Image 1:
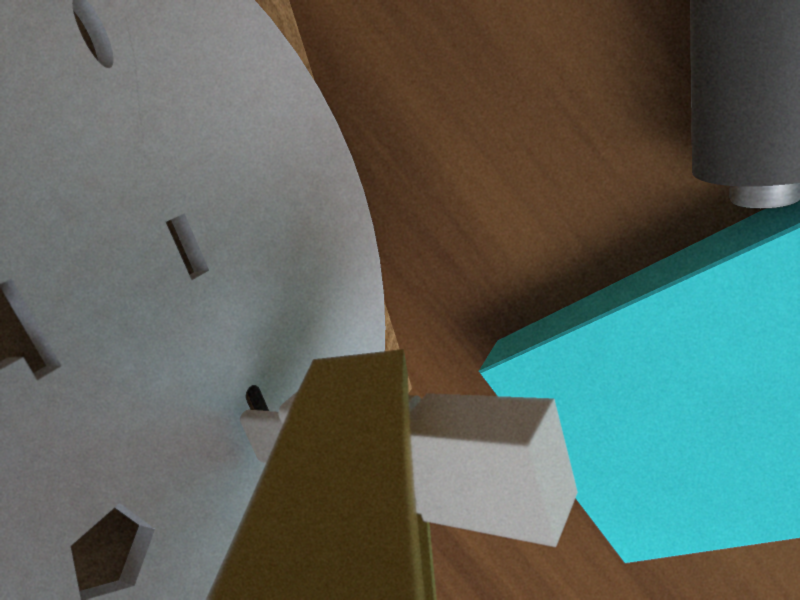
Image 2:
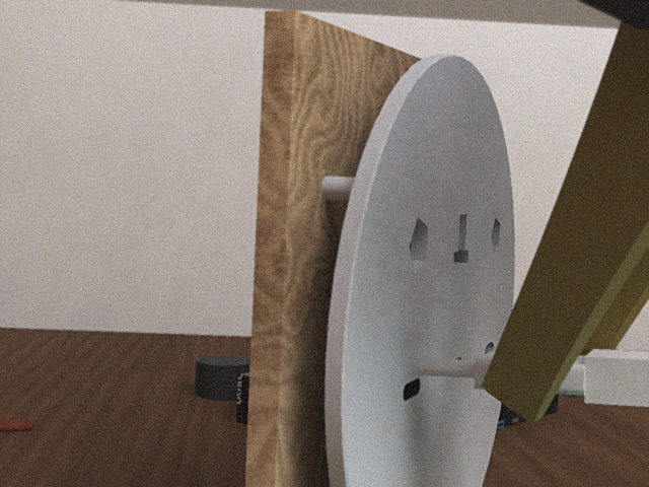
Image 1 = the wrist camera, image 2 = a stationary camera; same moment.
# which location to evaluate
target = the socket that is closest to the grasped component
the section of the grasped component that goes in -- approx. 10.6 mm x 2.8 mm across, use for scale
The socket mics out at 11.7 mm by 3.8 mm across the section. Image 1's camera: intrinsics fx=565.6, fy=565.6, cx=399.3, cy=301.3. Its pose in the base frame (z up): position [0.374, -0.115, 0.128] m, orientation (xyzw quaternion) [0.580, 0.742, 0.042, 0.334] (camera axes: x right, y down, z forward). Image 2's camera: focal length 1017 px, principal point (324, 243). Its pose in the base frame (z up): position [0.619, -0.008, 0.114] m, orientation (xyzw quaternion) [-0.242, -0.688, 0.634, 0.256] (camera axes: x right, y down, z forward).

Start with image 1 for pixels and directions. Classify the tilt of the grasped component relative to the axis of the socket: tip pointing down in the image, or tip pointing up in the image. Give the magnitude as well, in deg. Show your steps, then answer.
Tip at (254, 436)
50 mm back along its center line: (517, 466)
If it were straight, that would be at (528, 464)
The difference has a component of 2.5 px down in the image
At about 8.1 px/mm, that's 2.5 / 8.1 = 0.3 mm
Its back end leans asin(0.3 / 50) = 0° that way
Final answer: 0 deg
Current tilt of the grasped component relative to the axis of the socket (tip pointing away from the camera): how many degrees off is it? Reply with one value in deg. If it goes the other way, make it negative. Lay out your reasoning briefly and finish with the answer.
If it were straight, the grasped component would be seen about 45° from end-on
It's seen about 40° from end-on
Its back end leans 45 - 40 = 5° toward the camera, so its tip points away from the camera
Final answer: 5
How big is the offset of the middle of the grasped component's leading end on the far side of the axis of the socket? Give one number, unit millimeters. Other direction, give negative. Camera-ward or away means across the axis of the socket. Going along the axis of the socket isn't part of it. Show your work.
Image 1: tip at (254, 436), socket at (261, 412)
Image 2: tip at (424, 366), socket at (411, 389)
Let g be the gap along the axis, d the offset away from image 1's camera, and s the offset downward in image 1
s ≈ 4.2 mm
In image 1 it looks -0.7 mm out along the axis: 0.71 g + 0.71 d - 0.02 s = -0.7
In image 2 it looks 2.2 mm out along the axis: 0.95 g - 0.15 d - 0.28 s = 2.2
Solving: g = 3.0 mm, d = -3.8 mm
Final answer: -3.8
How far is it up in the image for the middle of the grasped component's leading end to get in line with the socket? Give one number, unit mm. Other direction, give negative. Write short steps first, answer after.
Tip at (254, 436), socket at (261, 412)
Gap along the axis ≈ 2.9 mm
Pushed straight in, it lands at (242, 435)
Its miss has a component of 23.7 px down in the image
Scale that way ≈ 5.62 px/mm
Offset = 23.7 / 5.62 = 4.2 mm
Final answer: 4.2
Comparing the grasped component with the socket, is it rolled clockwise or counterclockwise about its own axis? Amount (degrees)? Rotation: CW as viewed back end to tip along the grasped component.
Clockwise, 1 deg
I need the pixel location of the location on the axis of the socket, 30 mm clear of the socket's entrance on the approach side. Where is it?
(397, 422)
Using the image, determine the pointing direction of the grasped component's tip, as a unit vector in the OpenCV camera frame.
[-0.81, 0.06, 0.58]
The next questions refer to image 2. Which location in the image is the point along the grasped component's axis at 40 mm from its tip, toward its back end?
(608, 376)
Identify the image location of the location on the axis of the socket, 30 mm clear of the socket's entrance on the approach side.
(543, 407)
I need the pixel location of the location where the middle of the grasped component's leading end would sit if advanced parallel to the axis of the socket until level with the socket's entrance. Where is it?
(412, 365)
